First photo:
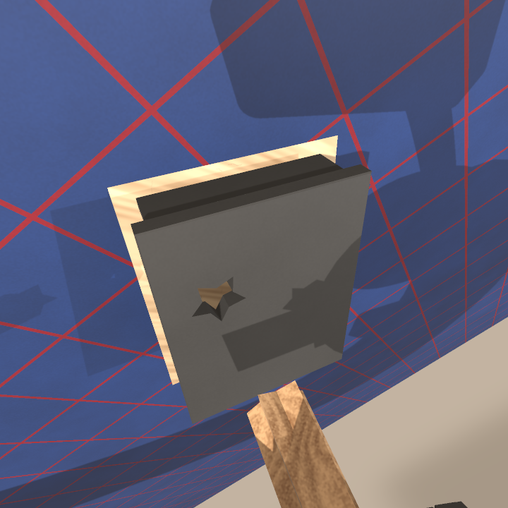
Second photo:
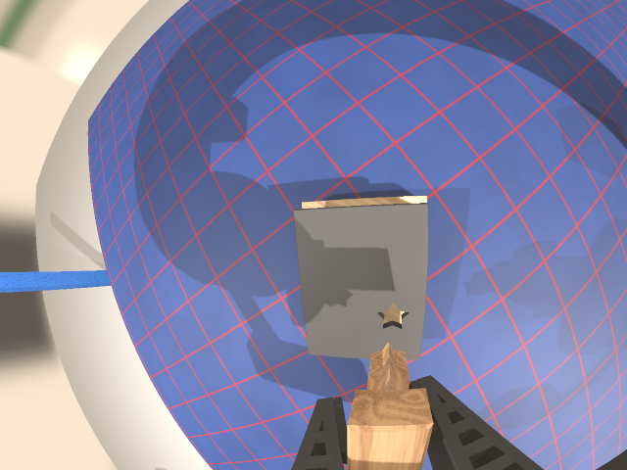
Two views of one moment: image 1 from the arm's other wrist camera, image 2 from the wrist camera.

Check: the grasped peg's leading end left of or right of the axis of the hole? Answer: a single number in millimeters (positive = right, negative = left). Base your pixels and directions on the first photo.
1

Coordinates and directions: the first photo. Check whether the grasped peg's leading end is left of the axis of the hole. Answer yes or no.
no

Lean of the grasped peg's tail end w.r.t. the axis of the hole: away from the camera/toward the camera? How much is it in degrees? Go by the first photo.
away, 9°

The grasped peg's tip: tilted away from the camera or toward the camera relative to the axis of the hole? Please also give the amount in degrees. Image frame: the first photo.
toward, 9°

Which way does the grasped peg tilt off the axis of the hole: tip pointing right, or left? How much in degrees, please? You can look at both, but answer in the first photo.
right, 5°
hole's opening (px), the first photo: (218, 300)
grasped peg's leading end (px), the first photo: (275, 398)
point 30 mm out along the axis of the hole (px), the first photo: (260, 382)
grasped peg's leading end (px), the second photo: (388, 357)
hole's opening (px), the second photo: (392, 317)
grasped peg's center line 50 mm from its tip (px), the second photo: (387, 445)
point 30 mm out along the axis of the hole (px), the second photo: (391, 350)
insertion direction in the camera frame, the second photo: [0.29, -0.18, 0.94]
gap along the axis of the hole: 35 mm
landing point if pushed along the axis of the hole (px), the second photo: (390, 317)
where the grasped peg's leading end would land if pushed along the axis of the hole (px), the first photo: (222, 299)
